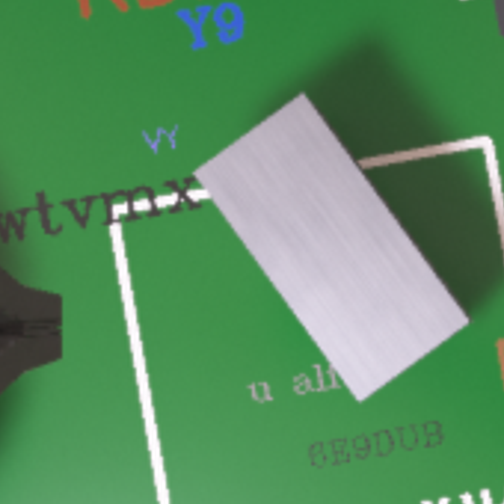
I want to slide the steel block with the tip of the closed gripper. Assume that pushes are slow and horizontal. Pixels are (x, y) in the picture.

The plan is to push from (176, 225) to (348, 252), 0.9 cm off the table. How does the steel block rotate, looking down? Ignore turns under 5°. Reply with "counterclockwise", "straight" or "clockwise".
clockwise
